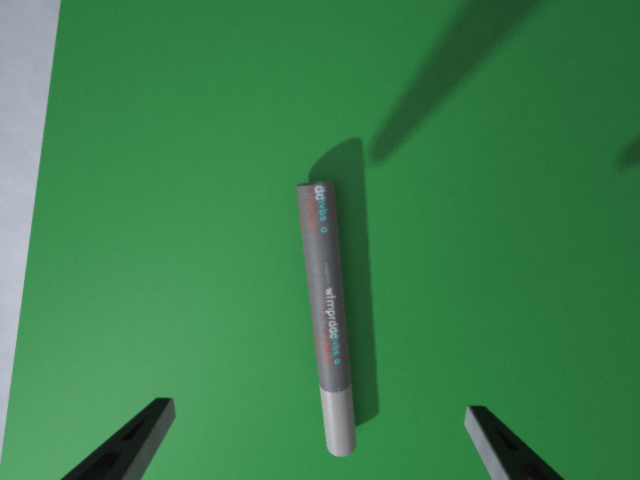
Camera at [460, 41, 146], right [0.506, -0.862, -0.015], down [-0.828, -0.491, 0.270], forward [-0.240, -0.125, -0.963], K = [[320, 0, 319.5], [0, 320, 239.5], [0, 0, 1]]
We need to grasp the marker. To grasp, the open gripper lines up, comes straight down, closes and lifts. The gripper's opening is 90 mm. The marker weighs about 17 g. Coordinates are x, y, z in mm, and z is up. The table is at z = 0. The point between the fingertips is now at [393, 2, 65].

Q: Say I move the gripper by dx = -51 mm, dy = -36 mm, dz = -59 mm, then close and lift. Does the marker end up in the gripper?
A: Yes

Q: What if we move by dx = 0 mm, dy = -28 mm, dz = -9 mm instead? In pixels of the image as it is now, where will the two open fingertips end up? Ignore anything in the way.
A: [260, 421] and [519, 427]

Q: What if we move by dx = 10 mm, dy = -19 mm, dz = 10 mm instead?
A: [235, 439] and [559, 447]

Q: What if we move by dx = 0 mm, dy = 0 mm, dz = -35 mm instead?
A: [212, 342] and [430, 347]
